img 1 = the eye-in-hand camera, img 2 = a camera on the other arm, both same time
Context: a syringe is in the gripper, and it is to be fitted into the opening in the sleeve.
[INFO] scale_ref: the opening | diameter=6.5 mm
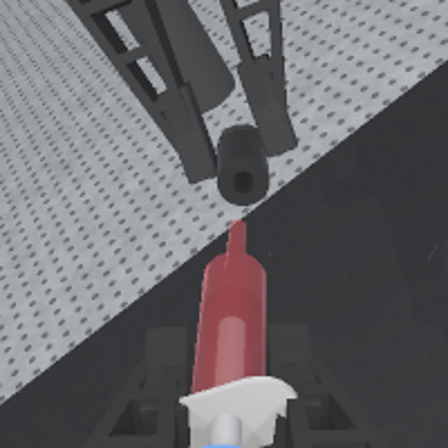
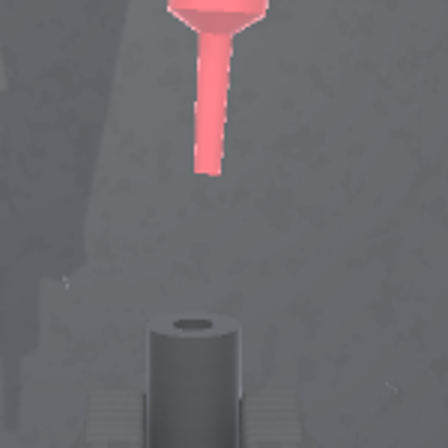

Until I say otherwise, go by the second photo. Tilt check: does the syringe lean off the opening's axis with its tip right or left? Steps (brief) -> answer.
Tip at [207, 172]
20 mm back along its center line: [215, 34]
If it were straight, that would be at [207, 34]
The difference has a component of 7.7 px right
At about 6.94 px/mm, that's 7.7 / 6.94 = 1.1 mm
Its rear end leans asin(1.1 / 20) = 3° that way, so its tip points left
Answer: Left
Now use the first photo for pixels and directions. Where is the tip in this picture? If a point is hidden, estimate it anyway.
[237, 225]
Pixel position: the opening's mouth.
[243, 182]
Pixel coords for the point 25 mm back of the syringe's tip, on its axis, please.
[234, 282]
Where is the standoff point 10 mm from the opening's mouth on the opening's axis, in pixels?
[243, 198]
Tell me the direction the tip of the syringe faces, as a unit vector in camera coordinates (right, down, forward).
[0.04, -0.58, 0.81]
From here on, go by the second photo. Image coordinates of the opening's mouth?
[193, 324]
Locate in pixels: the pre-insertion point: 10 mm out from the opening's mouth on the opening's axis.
[193, 260]
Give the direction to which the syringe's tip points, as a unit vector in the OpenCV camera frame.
[-0.06, 0.98, 0.20]
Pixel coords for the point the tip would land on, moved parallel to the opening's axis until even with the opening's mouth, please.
[206, 323]
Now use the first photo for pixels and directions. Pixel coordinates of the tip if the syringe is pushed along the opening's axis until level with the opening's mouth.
[236, 185]
